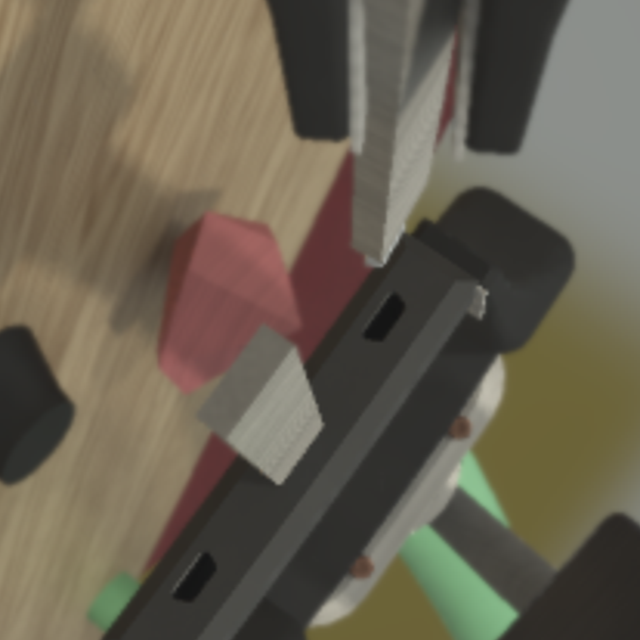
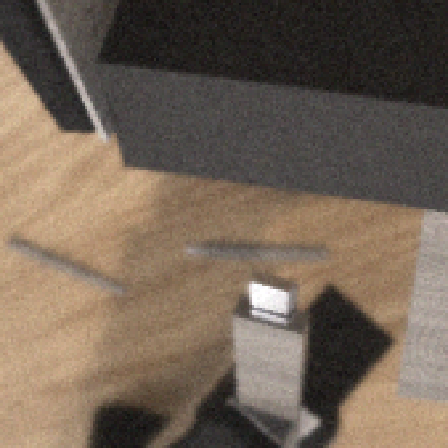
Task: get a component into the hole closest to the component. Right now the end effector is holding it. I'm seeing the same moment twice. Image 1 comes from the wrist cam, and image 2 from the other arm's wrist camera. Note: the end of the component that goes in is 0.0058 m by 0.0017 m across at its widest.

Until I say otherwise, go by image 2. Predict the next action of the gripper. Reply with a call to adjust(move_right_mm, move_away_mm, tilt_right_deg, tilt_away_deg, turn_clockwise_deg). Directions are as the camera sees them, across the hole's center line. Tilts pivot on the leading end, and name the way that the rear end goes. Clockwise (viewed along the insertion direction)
adjust(0.7, -1.0, 3, -1, 6)
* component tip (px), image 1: [386, 244]
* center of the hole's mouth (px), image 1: [385, 318]
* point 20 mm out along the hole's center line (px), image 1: [386, 279]
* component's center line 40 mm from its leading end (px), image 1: [408, 57]
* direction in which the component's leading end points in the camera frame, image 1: [0.05, 0.34, 0.94]
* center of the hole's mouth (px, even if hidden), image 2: [266, 136]
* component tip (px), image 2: [271, 281]
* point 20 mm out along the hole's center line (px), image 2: [275, 248]
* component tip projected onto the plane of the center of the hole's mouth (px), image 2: [257, 127]
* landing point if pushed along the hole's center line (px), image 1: [384, 308]
